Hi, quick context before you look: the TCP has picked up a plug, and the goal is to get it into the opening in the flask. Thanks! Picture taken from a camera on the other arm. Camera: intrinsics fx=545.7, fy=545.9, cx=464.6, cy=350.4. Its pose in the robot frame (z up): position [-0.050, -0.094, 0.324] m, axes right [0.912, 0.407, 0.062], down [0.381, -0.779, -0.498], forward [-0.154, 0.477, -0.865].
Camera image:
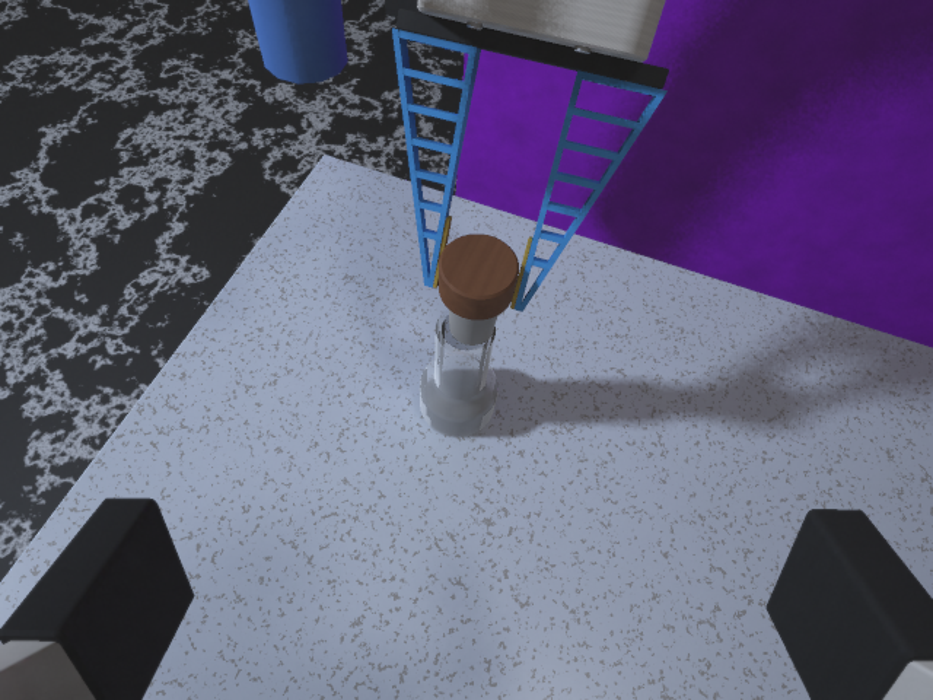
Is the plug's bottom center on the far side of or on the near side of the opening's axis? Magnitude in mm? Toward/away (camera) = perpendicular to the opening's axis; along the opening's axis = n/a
Far side, 0.5 mm

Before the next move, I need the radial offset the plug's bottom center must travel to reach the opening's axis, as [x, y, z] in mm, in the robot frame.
[-2.2, -1.3, 0.0]

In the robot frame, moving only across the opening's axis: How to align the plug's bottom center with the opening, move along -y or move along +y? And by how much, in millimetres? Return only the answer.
-y, 1.3 mm

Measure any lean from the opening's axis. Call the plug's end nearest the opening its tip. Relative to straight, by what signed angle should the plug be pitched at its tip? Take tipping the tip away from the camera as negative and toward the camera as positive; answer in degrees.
+2.3°

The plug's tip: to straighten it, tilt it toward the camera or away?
Toward, by 2.3°.

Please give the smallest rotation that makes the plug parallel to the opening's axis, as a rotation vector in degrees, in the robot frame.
[-2, 0, 0]

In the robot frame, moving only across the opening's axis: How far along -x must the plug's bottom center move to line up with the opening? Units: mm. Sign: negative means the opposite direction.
2.2

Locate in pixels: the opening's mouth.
[465, 329]

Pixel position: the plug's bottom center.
[471, 325]

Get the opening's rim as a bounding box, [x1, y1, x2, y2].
[441, 309, 489, 350]

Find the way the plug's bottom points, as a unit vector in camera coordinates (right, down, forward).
[-0.05, 0.46, 0.88]

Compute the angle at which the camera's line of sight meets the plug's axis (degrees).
30.5 degrees

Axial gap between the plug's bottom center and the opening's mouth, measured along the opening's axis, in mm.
2.9 mm

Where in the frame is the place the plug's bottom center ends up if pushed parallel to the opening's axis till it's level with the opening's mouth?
[471, 329]
